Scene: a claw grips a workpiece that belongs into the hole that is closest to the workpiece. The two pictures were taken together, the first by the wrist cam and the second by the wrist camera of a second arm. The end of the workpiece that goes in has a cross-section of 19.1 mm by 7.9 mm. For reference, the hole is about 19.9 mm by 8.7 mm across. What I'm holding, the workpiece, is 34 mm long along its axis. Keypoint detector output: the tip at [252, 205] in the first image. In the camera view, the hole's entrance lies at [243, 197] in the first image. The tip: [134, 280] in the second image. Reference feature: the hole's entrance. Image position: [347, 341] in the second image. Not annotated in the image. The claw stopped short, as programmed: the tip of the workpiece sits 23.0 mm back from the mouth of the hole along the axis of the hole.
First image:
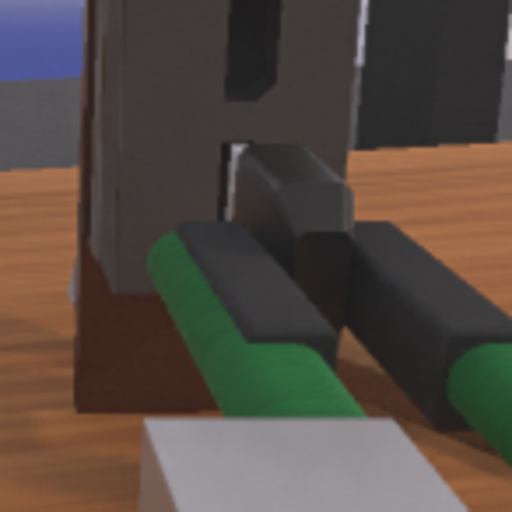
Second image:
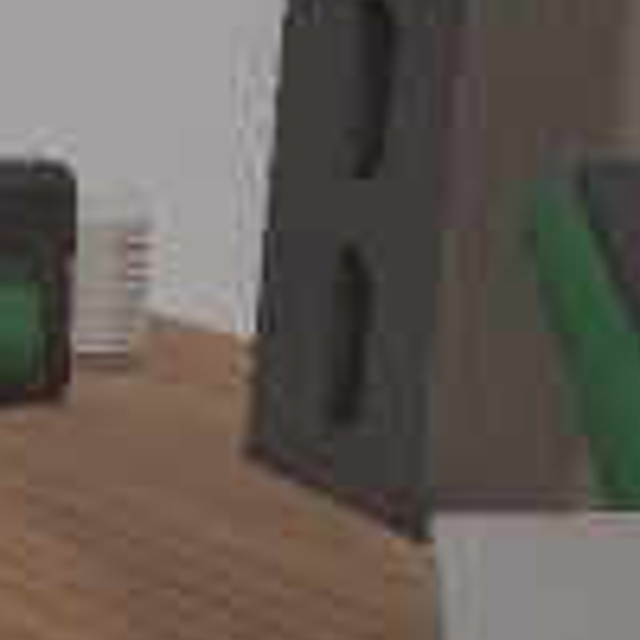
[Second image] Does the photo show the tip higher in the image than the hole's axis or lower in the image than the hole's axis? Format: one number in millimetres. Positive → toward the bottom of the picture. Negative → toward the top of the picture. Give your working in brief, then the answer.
Tip at [134, 280], hole at [347, 341]
Gap along the axis ≈ 23.0 mm
Pushed straight in, it lands at [331, 287]
Its miss has a component of 53.5 px toward the top of the picture
Scale that way ≈ 9.39 px/mm
Offset = 53.5 / 9.39 = 5.7 mm
Answer: -5.7

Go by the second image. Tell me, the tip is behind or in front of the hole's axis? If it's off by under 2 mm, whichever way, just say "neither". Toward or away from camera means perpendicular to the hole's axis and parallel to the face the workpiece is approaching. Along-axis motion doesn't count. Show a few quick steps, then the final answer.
The second image: tip at [134, 280], hole at [347, 341]
The first image: tip at [252, 205], hole at [243, 197]
Let g be the gap along the axis, d the offset away from the second image's camera, and s the offset downward in the second image
s ≈ -5.7 mm
In the second image it looks 21.9 mm out along the axis: 0.87 g + 0.49 d + 0.01 s = 21.9
In the first image it looks 0.2 mm across the axis (right is positive): -0.82 d - 0.58 s = 0.2
Solving: g = 23.1 mm, d = 3.8 mm
Answer: behind

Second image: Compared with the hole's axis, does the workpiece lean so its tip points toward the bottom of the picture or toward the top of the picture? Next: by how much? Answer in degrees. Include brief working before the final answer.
Tip at [134, 280]
10 mm back along its center line: [43, 281]
If it were straight, that would be at [43, 277]
The difference has a component of 3.8 px toward the bottom of the picture
At about 9.92 px/mm, that's 3.8 / 9.92 = 0.4 mm
Its tail end leans asin(0.4 / 10) = 2° that way, so its tip points toward the top of the picture
Answer: 2 degrees up

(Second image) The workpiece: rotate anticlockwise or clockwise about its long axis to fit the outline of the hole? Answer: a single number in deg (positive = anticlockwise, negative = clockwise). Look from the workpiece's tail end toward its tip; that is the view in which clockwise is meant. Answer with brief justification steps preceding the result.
Across its tip, its midline runs from [129, 372] to [139, 188]
Matched to the hole, that would run from [130, 372] to [139, 188]
So it's rolled about 0°
Answer: 0
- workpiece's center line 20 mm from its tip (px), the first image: [289, 250]
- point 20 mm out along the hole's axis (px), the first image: [274, 231]
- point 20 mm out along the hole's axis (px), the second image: [175, 337]
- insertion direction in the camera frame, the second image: [0.89, 0.07, 0.46]
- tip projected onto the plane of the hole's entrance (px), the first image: [218, 168]

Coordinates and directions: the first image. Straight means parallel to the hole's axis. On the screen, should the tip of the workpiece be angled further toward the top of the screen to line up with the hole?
No

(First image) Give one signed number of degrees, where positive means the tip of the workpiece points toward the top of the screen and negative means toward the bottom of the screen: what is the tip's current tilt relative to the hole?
2
